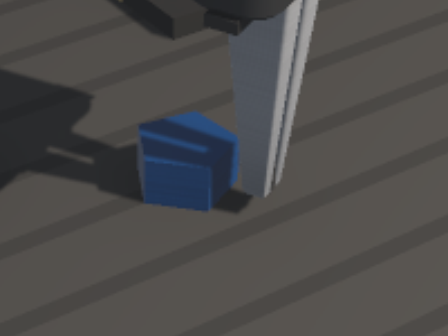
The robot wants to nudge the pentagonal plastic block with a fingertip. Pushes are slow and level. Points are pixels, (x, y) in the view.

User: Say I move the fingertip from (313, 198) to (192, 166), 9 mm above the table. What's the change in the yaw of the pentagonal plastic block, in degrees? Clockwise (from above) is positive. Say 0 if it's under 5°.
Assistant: 0

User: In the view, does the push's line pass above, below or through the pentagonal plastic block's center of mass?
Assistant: Through it

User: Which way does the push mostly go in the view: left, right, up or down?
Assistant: left
